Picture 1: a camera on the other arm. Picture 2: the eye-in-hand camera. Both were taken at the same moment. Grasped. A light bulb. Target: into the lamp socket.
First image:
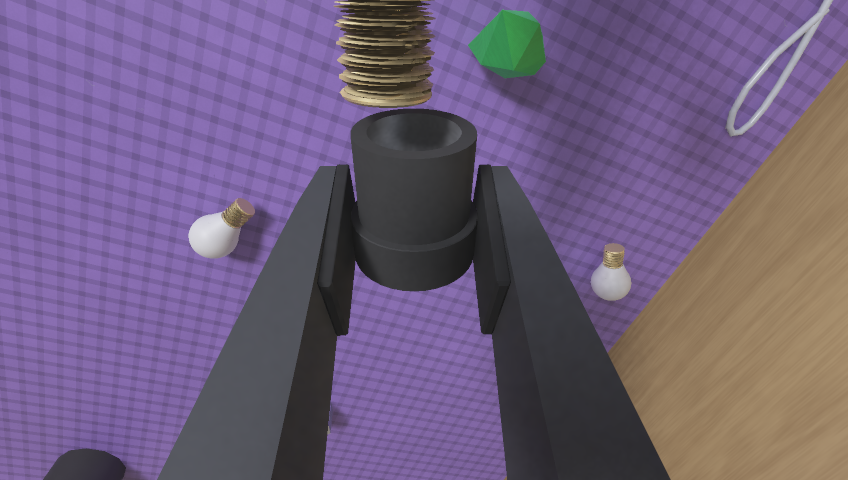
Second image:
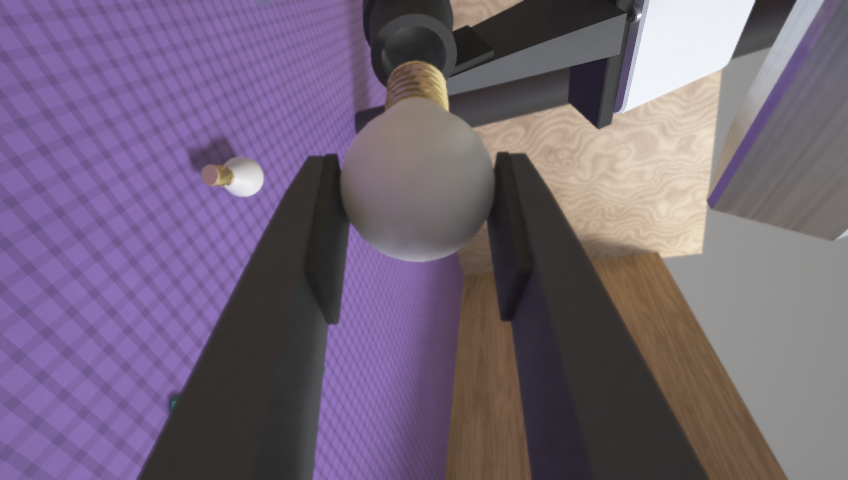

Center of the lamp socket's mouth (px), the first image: (414, 130)
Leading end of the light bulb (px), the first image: (387, 96)
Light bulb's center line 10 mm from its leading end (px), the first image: (385, 21)
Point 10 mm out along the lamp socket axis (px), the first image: (413, 62)
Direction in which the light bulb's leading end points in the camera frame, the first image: [-0.03, 0.84, 0.54]
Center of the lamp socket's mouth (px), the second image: (414, 58)
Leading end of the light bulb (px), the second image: (416, 87)
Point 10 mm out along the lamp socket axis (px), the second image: (418, 83)
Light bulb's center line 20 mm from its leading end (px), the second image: (417, 146)
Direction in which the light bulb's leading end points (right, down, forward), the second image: [-0.02, -0.81, 0.59]
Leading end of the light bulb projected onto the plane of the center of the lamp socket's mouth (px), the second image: (414, 75)
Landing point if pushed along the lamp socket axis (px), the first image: (388, 128)
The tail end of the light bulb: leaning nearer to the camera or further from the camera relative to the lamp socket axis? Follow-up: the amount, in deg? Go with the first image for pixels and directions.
5° further
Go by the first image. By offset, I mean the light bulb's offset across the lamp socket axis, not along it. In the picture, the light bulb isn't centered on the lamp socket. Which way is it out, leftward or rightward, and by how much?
Leftward, 4.0 mm
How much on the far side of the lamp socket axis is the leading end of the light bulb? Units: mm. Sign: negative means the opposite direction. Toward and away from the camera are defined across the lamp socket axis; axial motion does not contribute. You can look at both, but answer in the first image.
1.1
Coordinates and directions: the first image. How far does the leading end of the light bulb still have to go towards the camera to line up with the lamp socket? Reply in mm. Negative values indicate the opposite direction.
1.1
